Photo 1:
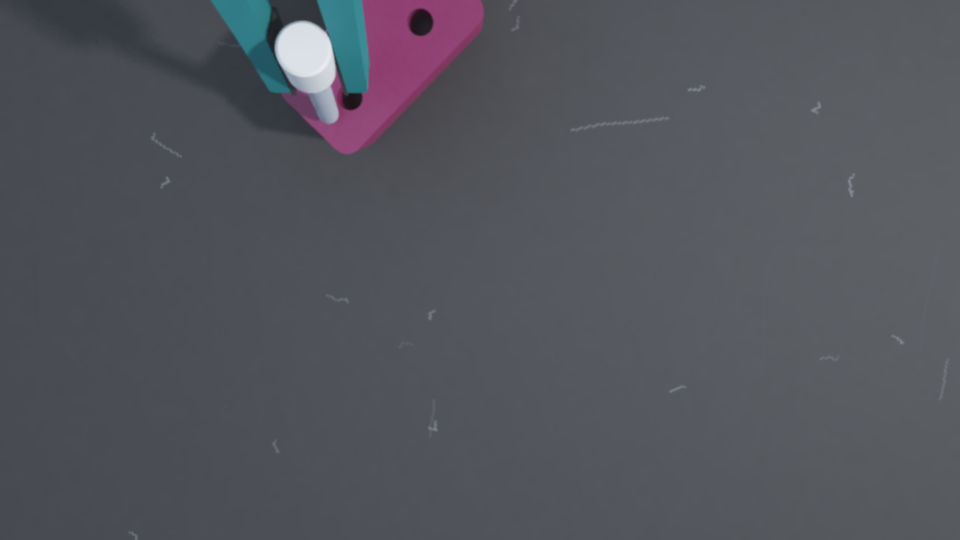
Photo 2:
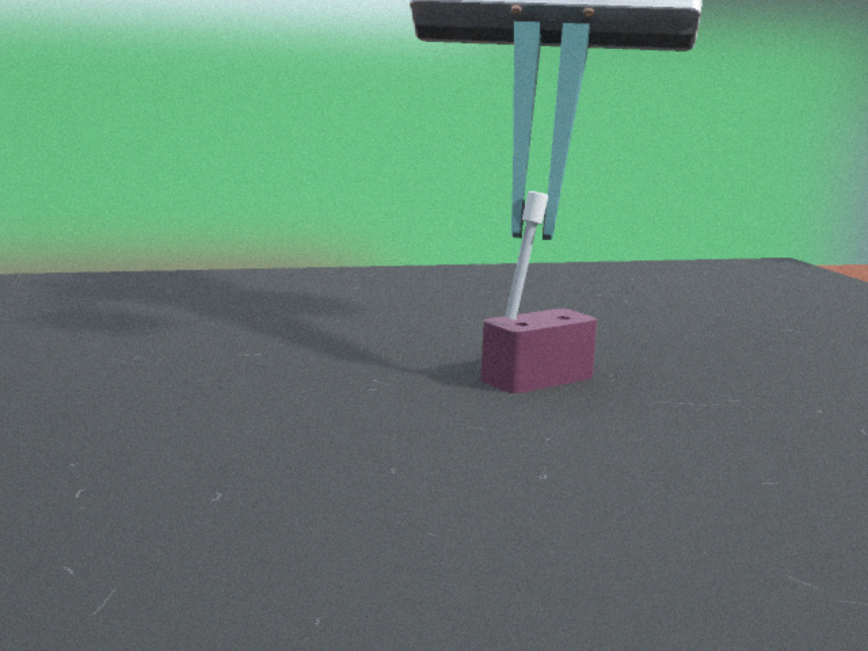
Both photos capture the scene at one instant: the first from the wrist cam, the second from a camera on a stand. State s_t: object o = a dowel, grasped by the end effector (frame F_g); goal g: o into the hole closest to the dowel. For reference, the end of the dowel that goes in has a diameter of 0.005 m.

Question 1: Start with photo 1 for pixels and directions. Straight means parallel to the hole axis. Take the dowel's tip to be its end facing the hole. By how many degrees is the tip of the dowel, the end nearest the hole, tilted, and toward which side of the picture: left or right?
8° to the left

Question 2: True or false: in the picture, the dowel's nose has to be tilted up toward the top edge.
True

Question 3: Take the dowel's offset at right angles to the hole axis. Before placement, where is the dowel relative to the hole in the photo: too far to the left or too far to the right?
It's too far to the left.

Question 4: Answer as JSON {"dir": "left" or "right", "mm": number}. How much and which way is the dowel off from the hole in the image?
{"dir": "left", "mm": 4.9}

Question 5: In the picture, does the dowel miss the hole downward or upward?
It misses downward in the picture.

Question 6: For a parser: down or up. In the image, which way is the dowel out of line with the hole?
down
